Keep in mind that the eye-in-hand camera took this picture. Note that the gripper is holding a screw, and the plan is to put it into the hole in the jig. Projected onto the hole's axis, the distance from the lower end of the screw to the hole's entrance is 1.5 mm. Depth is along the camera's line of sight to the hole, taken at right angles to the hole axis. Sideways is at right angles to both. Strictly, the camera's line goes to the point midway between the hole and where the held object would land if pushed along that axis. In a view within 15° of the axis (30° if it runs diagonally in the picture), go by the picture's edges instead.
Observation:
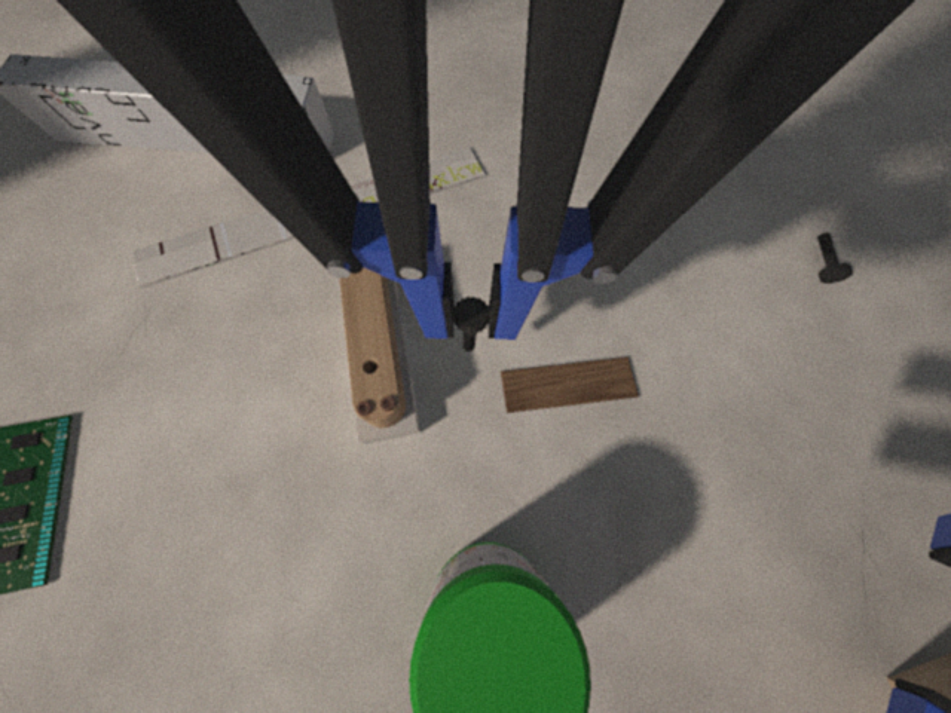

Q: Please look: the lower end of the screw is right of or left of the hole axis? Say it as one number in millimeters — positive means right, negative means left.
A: +36.9

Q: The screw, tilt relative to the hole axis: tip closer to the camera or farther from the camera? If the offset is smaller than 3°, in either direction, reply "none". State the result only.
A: Closer

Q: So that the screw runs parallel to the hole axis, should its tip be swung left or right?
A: Right

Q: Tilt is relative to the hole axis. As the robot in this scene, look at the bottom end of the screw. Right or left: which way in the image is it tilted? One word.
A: left

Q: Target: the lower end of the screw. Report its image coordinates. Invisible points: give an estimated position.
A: (468, 346)

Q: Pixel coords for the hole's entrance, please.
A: (370, 366)

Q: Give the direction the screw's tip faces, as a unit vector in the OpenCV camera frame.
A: [-0.06, 0.44, 0.90]

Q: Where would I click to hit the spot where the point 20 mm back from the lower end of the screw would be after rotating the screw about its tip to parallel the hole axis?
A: (468, 324)

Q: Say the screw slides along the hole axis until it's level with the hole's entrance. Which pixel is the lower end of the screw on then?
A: (468, 347)
